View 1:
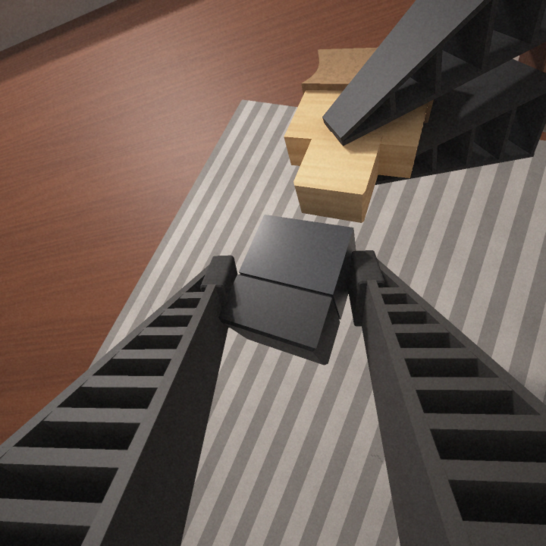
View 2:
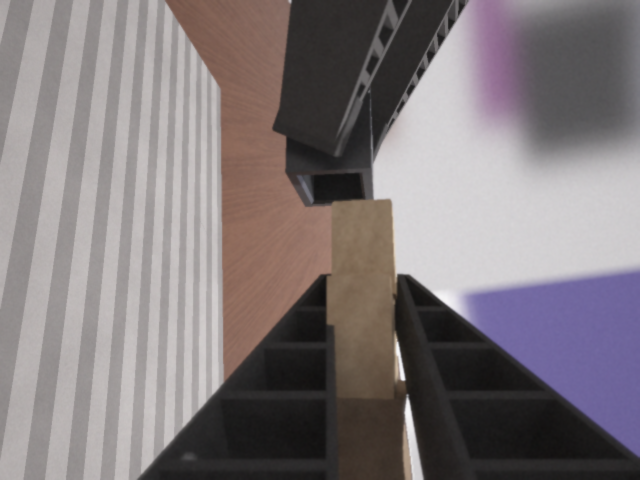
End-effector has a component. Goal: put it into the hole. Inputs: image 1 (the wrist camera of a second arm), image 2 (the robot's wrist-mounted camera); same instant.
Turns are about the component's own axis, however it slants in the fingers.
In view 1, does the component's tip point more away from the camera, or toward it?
Toward
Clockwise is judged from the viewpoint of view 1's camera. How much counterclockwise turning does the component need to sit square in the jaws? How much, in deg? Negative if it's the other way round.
10.3
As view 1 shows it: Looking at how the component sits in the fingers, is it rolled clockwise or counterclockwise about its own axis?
Clockwise
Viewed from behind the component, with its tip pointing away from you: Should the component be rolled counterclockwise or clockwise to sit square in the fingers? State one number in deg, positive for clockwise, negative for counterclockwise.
10.3
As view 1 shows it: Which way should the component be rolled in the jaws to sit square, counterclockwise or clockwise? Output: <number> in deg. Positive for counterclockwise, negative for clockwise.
10.3
